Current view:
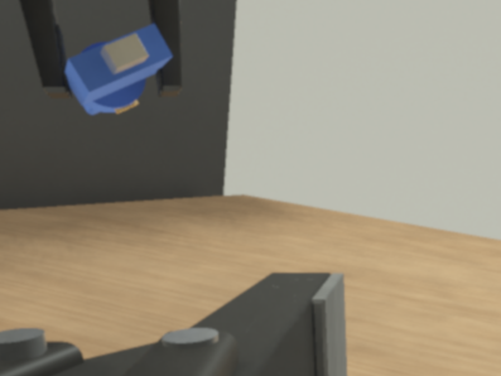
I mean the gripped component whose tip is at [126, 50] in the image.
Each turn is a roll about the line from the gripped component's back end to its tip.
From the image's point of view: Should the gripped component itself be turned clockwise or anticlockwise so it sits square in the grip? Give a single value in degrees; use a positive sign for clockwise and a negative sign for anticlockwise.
24

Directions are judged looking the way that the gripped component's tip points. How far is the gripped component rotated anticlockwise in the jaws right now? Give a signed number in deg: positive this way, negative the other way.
-24

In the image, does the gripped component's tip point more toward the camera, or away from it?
toward

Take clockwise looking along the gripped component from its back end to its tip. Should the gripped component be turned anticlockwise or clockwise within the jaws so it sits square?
anticlockwise

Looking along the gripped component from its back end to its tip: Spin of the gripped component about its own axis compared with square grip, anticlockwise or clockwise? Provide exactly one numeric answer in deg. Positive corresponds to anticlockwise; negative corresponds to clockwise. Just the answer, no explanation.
-24
